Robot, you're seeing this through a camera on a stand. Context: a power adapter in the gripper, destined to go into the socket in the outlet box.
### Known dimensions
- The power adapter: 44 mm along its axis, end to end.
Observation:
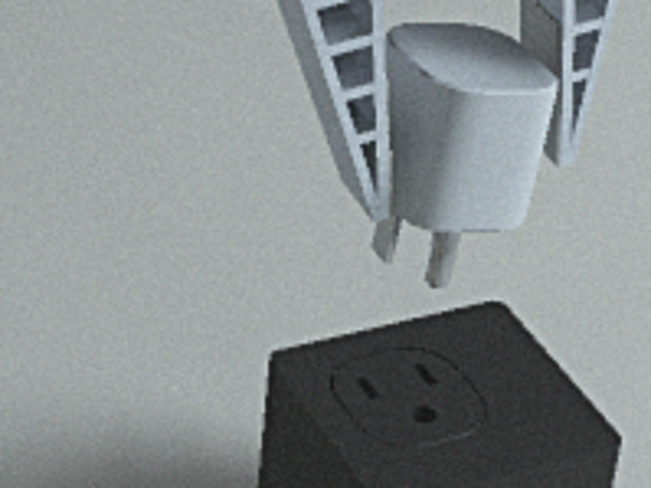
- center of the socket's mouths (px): (408, 396)
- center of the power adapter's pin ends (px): (422, 269)
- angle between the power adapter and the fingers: 18°
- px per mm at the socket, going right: 5.2
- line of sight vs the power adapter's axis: 65°
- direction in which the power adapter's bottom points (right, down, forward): [-0.19, 0.87, 0.45]
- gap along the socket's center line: 29.7 mm
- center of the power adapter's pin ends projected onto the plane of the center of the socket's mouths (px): (406, 393)
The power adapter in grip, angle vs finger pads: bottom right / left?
left
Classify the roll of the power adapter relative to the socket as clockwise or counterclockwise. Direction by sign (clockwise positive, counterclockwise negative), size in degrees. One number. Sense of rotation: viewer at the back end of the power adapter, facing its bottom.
3
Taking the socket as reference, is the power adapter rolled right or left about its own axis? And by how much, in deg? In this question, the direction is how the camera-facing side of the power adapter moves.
left, 3°
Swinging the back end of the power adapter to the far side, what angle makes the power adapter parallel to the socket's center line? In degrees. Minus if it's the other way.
-10
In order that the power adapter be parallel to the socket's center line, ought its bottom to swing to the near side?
no
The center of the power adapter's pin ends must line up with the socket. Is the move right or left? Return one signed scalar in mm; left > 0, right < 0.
-0.5
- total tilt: 11°
